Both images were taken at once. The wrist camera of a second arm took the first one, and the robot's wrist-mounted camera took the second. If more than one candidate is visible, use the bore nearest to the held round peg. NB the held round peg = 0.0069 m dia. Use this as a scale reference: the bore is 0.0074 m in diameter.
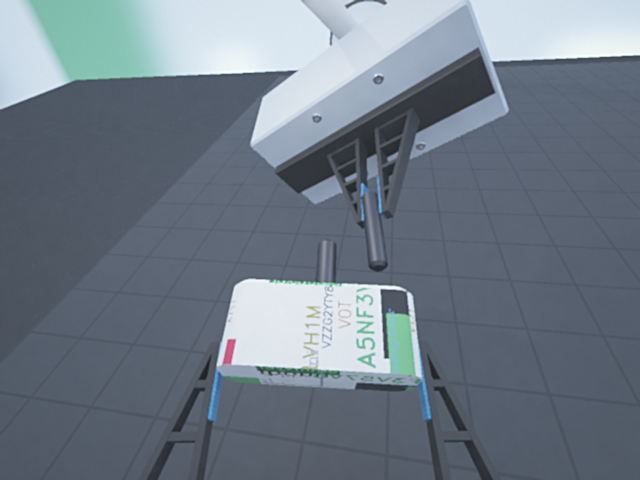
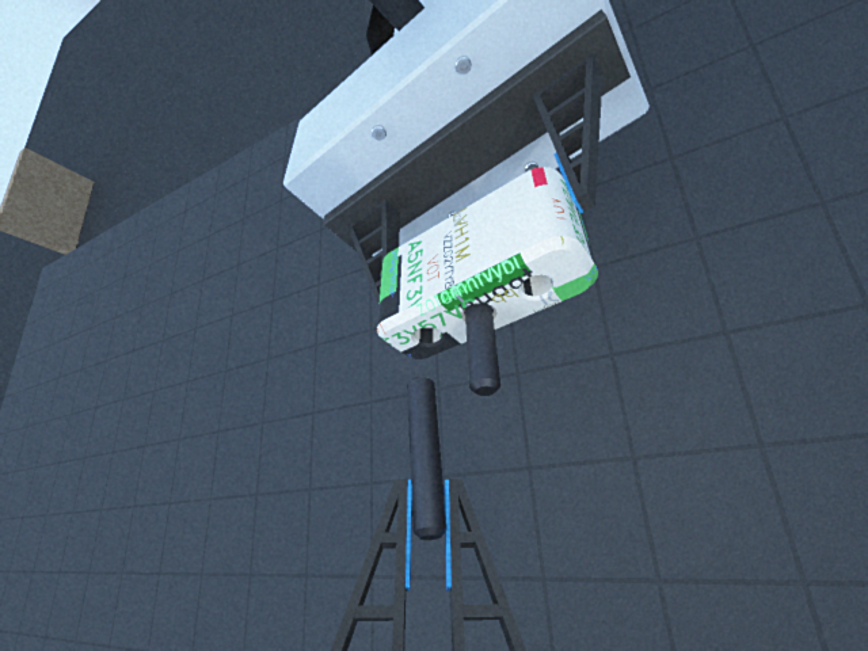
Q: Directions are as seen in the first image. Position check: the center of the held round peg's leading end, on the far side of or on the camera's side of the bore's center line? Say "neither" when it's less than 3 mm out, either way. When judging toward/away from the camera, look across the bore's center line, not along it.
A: neither
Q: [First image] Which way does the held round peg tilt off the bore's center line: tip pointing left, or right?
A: Right
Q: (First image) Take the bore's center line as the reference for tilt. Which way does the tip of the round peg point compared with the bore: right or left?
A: Right
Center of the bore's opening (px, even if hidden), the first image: (372, 298)
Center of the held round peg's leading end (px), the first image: (378, 268)
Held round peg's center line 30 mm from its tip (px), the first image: (371, 207)
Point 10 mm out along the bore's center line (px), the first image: (371, 272)
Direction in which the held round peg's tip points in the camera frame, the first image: [0.00, 0.79, -0.62]
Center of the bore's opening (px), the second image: (427, 337)
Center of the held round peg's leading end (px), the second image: (420, 380)
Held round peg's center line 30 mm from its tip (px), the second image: (428, 502)
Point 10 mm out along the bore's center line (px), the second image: (427, 369)
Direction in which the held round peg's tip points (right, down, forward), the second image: [-0.07, -0.79, 0.61]
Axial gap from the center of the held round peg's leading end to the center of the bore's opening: 12.0 mm
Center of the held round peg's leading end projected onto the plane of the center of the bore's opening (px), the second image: (421, 341)
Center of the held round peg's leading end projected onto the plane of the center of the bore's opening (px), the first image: (380, 299)
